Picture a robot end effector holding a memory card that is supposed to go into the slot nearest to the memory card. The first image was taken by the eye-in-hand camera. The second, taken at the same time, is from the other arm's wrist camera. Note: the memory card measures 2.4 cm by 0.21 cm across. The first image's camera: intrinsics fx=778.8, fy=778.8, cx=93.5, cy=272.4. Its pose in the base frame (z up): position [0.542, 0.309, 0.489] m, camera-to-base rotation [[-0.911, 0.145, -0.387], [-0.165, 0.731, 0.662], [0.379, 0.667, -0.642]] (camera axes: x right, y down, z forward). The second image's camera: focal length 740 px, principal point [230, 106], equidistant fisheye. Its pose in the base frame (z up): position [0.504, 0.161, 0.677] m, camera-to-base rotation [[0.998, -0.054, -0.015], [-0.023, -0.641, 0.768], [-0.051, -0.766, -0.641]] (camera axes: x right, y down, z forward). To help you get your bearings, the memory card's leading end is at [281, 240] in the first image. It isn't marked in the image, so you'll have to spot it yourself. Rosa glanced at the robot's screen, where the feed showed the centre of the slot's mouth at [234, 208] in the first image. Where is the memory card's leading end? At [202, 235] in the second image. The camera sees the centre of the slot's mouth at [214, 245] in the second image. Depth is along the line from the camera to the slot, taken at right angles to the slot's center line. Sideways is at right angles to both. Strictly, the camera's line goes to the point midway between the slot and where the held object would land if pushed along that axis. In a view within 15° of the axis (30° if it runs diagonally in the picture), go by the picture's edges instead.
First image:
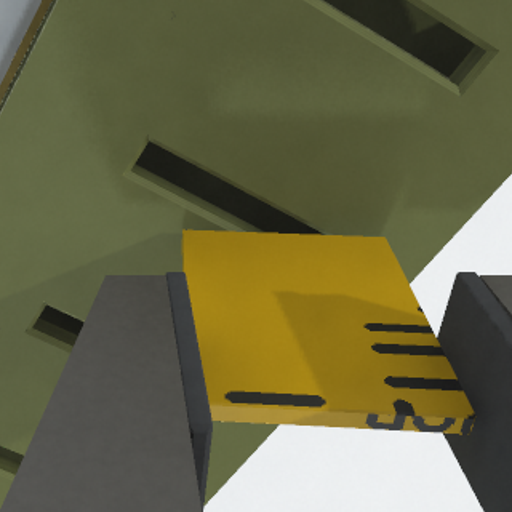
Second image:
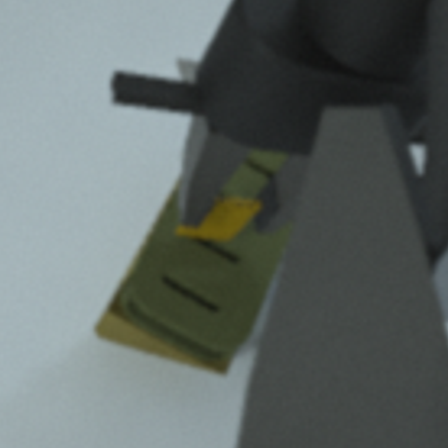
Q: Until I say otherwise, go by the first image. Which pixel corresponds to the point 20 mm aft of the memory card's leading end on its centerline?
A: [307, 337]
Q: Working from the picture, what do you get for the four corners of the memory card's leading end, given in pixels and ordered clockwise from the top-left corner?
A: [182, 228], [385, 236], [381, 251], [181, 244]
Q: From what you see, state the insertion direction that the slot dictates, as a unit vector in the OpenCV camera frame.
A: [0.03, -0.53, 0.85]
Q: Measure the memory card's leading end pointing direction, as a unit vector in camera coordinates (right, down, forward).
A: [0.08, -0.52, 0.85]
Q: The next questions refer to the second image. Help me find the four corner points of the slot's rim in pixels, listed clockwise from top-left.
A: [190, 226], [242, 256], [239, 264], [186, 234]
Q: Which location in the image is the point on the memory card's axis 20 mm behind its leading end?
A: [222, 214]
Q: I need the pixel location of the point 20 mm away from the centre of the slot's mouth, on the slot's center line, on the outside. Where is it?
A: [232, 223]
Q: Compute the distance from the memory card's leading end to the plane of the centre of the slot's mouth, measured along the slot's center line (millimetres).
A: 1.7
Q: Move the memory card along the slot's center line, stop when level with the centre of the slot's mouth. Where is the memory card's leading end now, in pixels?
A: [201, 237]
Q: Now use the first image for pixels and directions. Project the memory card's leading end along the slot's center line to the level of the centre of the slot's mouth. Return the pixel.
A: [279, 233]
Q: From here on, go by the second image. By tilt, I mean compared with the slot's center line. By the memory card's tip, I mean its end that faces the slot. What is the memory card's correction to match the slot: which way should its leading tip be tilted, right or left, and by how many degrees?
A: Right, 3 degrees
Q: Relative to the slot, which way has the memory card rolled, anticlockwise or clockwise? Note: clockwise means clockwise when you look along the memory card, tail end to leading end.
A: anticlockwise
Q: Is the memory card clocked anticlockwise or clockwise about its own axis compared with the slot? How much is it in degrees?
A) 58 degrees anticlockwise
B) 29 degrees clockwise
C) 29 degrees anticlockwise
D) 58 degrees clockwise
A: C
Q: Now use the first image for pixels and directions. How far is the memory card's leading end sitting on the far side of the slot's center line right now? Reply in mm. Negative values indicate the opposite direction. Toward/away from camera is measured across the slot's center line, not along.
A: 5.2
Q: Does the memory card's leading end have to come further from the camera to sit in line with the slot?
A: no
